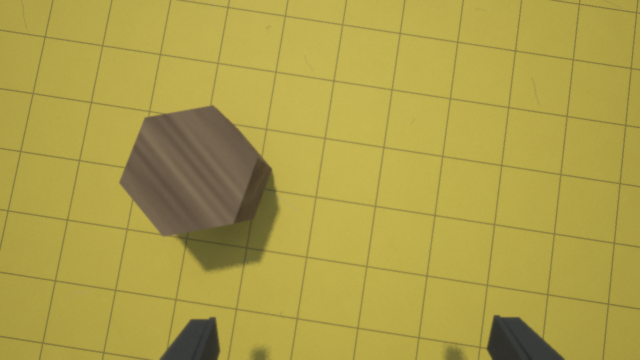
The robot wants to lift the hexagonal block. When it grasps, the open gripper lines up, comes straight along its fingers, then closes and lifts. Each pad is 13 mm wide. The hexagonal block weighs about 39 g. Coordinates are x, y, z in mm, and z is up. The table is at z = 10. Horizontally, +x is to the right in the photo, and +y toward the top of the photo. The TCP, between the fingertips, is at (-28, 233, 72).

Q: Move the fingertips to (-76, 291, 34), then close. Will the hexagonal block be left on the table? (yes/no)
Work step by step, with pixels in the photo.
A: Open fingertips: (127, 150) and (320, 149)
Their height above the table: 24 mm
Way in: clear.
The fingers overlap it by 21 mm from their tips.
Width at the pads: 47 mm
Once gripped, the pads press on it head-on.
Weight: about 39 g
Center of mass: (206, 174)
The pads can hold that.
Answer: no
